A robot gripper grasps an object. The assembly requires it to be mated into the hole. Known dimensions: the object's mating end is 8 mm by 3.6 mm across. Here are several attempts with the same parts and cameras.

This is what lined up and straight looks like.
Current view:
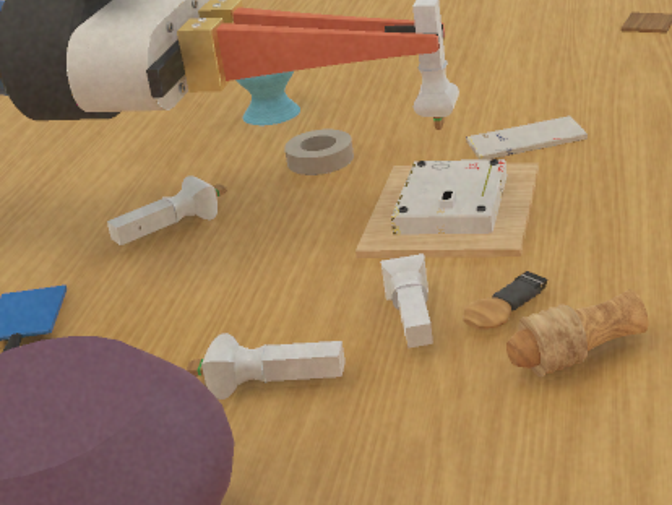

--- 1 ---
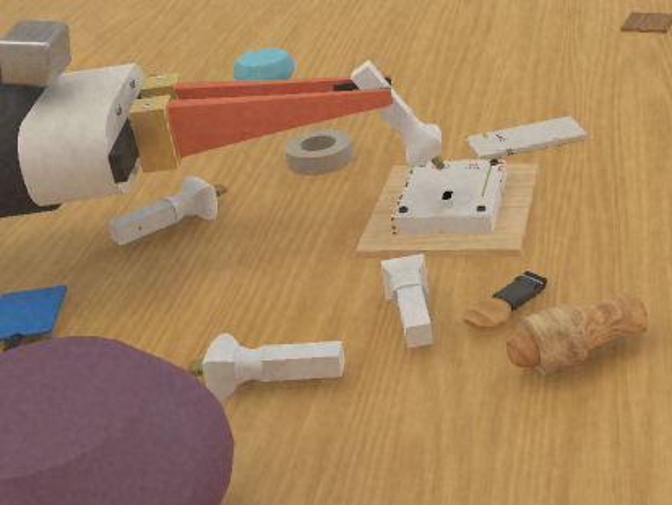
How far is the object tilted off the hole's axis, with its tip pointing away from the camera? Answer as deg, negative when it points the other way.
-6

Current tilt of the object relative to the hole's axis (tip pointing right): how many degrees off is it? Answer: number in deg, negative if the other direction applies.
32

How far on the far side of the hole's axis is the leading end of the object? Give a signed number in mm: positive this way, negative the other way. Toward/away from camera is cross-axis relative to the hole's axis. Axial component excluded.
1

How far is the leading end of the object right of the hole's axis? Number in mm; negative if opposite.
-1

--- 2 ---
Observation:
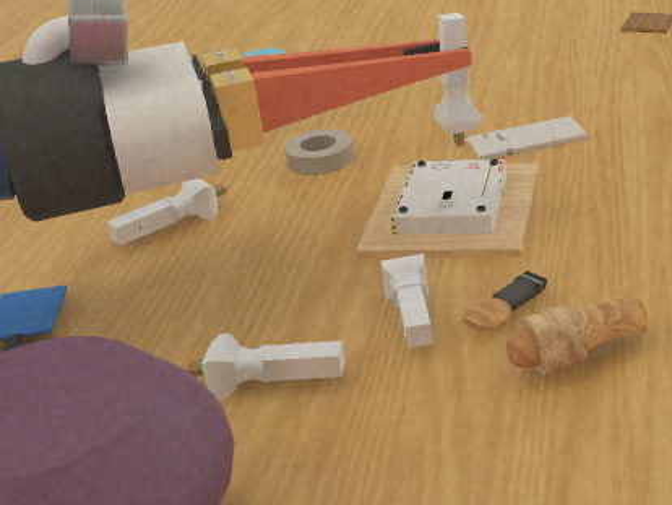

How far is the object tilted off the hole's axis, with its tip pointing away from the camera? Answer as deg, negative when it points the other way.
-5

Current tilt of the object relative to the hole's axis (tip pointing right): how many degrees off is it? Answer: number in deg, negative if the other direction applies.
-2

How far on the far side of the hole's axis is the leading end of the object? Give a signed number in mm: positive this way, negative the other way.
-3

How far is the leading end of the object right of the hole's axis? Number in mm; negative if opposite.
9

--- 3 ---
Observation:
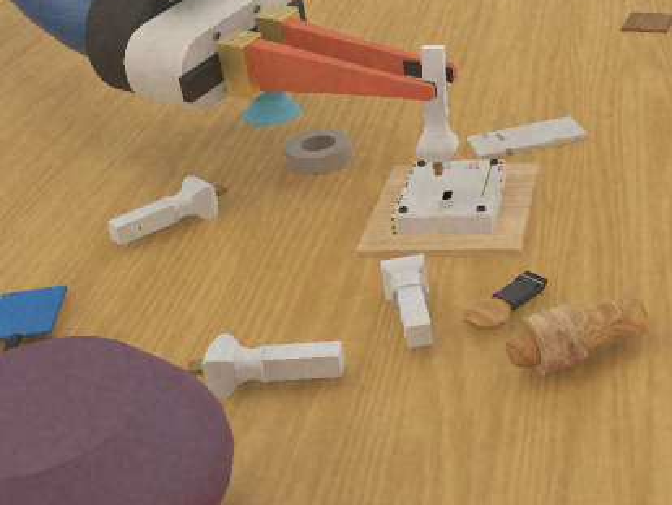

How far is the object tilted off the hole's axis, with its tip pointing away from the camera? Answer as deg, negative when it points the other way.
-12

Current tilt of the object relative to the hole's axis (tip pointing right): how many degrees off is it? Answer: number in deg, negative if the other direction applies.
-4

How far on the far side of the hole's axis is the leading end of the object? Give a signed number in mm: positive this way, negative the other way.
0

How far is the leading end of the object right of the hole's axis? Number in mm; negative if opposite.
-3

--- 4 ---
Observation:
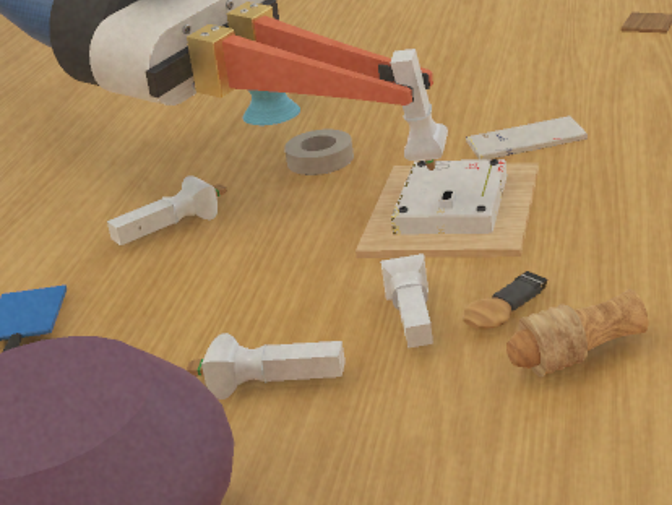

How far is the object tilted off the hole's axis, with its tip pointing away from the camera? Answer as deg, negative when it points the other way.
7

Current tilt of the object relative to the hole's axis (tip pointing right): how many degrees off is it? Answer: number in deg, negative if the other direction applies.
7

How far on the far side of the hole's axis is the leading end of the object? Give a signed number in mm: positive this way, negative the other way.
3

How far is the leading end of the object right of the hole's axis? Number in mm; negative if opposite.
-6

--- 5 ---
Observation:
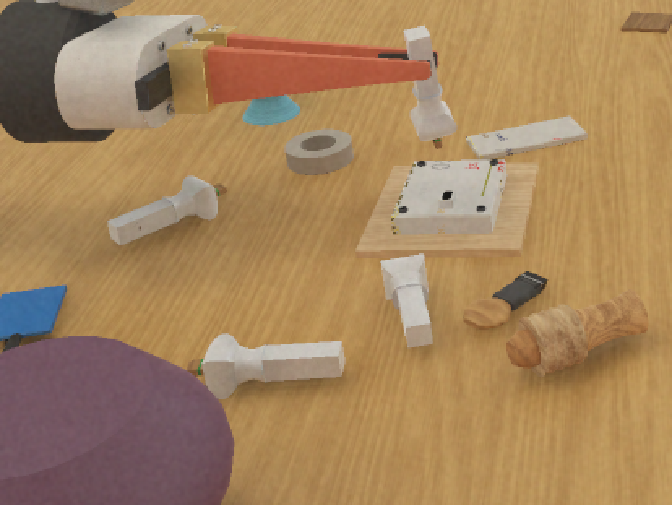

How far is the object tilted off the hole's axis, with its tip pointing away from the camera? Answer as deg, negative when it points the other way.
10

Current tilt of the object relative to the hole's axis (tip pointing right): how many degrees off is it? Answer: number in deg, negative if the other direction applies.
3

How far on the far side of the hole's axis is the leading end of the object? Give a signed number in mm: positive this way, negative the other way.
0

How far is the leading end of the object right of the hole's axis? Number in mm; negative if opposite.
-2

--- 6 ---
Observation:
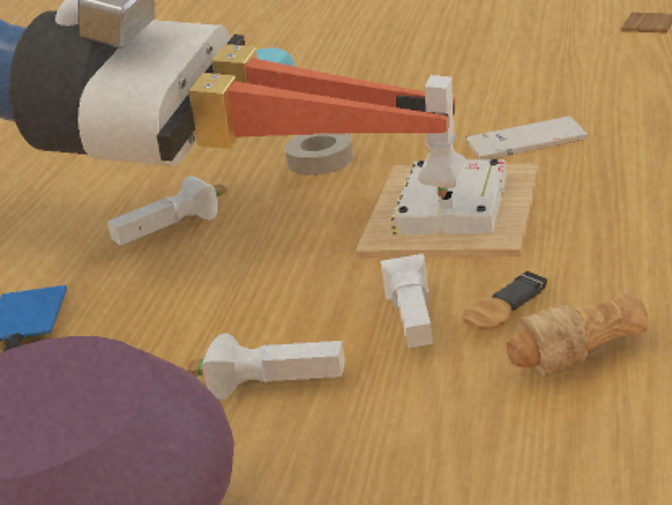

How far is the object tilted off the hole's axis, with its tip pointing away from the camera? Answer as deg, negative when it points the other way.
8

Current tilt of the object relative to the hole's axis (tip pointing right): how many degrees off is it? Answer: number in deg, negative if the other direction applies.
-3

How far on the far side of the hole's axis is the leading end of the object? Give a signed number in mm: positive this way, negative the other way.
-7

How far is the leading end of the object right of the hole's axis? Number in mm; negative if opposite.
-2

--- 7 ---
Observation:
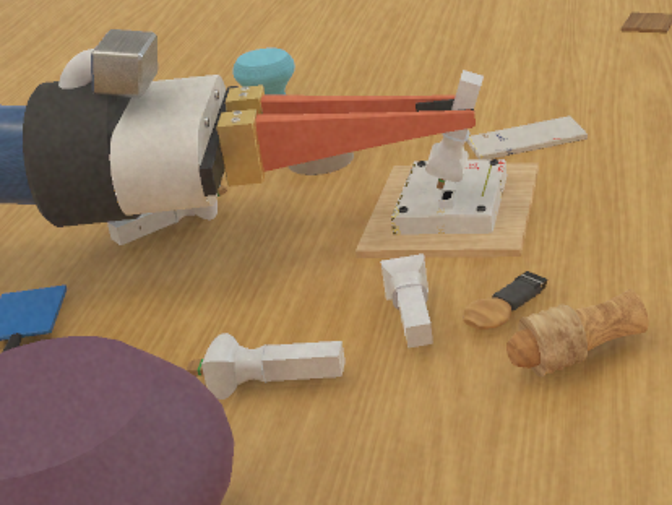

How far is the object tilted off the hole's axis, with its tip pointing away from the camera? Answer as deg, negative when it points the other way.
8

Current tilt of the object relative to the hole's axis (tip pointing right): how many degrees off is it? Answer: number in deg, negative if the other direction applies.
-19

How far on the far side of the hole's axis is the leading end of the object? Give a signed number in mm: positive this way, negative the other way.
8

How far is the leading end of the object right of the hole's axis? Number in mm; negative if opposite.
-3
